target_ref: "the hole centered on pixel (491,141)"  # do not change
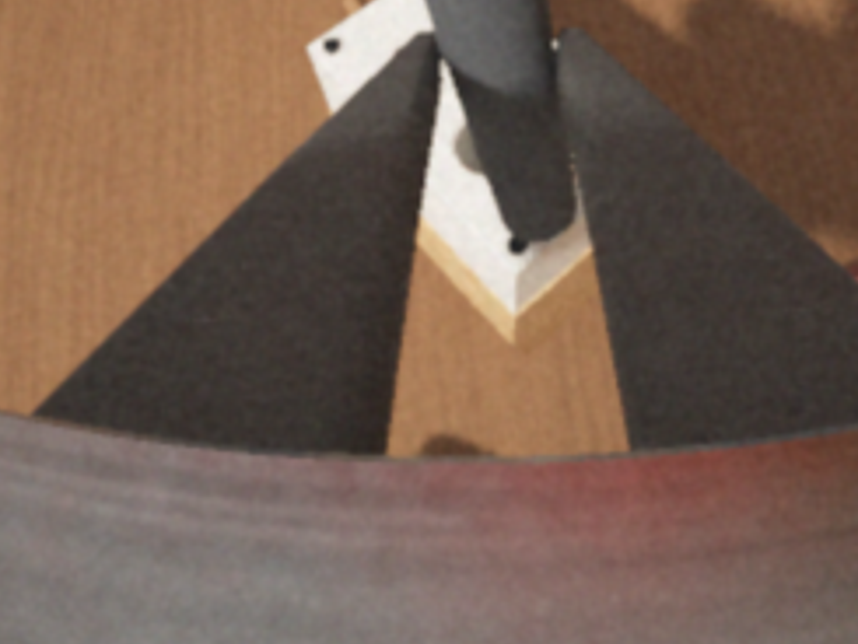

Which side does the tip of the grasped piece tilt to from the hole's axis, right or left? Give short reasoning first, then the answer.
Tip at (537, 205)
50 mm back along its center line: (511, 101)
If it were straight, that would be at (545, 110)
The difference has a component of 33.8 px left
At about 5.17 px/mm, that's 33.8 / 5.17 = 6.5 mm
Its back end leans asin(6.5 / 50) = 7° that way, so its tip points right
Answer: right
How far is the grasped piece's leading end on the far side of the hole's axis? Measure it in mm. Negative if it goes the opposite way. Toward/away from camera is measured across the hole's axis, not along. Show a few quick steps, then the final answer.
Tip at (537, 205), hole at (491, 141)
Gap along the axis ≈ 16.9 mm
Pushed straight in, it lands at (535, 228)
Its miss has a component of 86.3 px toward the camera
Scale that way ≈ 3.35 px/mm
Offset = 86.3 / 3.35 = 25.8 mm
Answer: -25.8
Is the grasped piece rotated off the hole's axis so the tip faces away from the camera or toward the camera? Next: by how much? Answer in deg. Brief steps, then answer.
If it were straight, the grasped piece would be seen about 22° from end-on
It's seen about 25° from end-on
Its back end leans 25 - 22 = 3° away from the camera, so its tip points toward the camera
Answer: toward, 3 degrees
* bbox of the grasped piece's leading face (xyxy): [497, 170, 577, 242]
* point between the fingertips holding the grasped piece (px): (499, 59)
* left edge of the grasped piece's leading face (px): (497, 207)
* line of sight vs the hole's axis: 26 degrees
